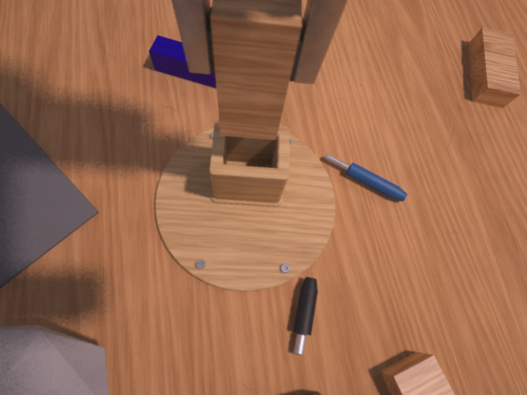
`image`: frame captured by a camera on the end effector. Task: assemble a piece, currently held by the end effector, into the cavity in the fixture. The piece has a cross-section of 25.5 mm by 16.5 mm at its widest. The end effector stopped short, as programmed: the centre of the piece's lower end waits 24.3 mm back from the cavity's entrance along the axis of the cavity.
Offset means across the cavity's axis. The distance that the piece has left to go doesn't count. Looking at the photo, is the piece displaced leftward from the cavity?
Yes
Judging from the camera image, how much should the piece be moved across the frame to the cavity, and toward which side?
2 mm toward the right
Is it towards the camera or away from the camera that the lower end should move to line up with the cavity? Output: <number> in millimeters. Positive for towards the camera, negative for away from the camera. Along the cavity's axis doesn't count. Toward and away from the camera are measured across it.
0
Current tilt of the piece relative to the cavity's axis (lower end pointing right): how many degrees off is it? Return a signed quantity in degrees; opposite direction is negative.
0
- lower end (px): [249, 122]
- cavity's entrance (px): [251, 148]
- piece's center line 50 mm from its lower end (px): [255, 33]
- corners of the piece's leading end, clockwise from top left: [223, 105], [277, 110], [276, 140], [220, 135]
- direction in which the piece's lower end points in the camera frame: [-0.09, 0.33, 0.94]
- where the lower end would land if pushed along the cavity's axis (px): [247, 148]
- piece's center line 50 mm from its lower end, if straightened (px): [255, 33]
